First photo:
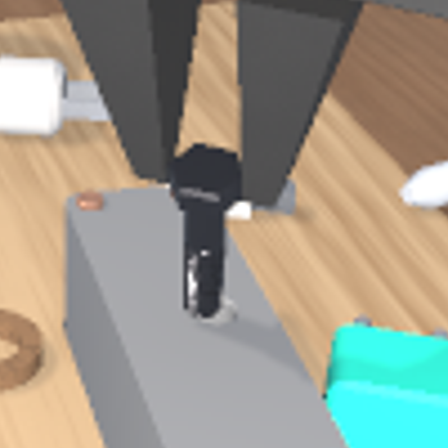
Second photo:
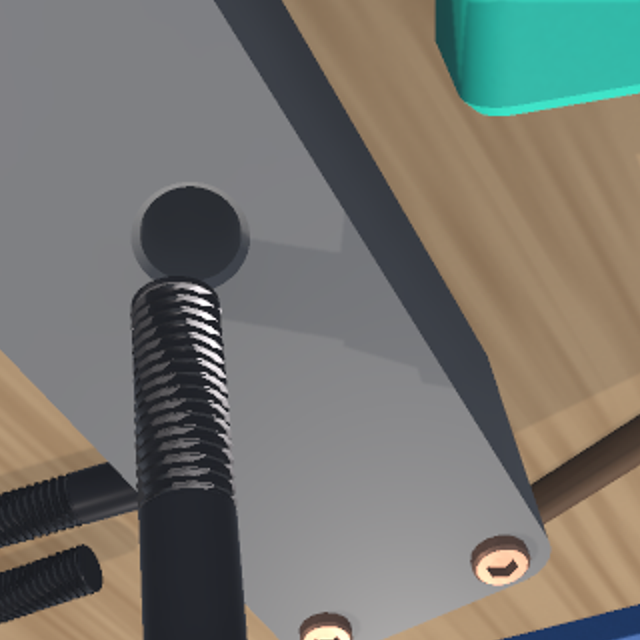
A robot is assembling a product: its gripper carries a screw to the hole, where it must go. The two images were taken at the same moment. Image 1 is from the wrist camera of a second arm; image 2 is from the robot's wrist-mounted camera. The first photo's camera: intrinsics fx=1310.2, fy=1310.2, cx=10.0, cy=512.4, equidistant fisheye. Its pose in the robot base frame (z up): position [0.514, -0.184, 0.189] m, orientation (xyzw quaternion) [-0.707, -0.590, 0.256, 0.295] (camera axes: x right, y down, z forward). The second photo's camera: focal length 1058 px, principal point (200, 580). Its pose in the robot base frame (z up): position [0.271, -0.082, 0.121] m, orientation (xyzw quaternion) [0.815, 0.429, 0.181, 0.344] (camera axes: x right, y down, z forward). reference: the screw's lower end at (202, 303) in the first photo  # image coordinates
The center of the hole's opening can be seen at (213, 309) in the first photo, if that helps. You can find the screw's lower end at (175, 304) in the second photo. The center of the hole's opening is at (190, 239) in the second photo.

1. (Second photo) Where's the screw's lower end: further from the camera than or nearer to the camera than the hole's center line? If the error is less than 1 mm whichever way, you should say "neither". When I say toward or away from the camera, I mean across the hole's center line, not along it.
further
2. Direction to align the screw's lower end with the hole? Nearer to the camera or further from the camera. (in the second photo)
nearer
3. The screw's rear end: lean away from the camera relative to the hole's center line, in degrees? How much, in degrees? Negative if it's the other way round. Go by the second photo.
+19.2
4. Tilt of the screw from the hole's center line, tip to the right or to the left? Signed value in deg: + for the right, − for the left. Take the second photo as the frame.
-3.9
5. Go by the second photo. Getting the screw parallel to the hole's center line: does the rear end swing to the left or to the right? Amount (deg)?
left, 3.9°
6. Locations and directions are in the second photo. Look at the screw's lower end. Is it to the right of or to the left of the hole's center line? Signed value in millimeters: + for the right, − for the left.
-1.2
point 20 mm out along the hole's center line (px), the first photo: (221, 225)
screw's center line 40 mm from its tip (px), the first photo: (207, 170)
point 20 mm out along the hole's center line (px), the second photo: (188, 374)
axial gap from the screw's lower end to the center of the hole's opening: 3.6 mm
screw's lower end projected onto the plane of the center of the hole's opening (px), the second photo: (175, 282)
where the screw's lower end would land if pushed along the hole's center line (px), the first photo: (201, 318)
